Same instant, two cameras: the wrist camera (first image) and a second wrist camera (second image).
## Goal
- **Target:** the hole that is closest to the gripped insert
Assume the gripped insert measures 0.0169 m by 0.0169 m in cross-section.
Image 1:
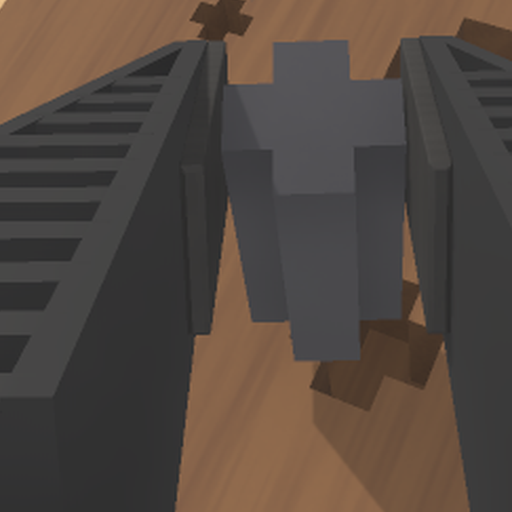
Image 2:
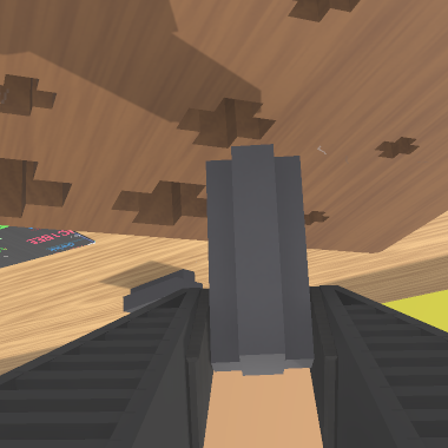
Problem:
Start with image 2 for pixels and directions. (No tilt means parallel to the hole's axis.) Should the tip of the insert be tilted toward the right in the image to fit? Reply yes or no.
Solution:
no
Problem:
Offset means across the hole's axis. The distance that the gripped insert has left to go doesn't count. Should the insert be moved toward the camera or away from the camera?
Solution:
toward the camera
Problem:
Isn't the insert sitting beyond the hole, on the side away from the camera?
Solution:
Yes
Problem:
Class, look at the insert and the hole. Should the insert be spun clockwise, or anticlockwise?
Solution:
clockwise
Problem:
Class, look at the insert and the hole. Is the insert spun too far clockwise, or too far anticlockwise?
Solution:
anticlockwise
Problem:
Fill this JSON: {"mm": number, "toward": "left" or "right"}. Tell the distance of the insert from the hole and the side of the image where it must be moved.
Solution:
{"mm": 4, "toward": "left"}
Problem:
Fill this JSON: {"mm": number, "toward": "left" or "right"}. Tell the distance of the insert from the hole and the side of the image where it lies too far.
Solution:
{"mm": 4, "toward": "right"}
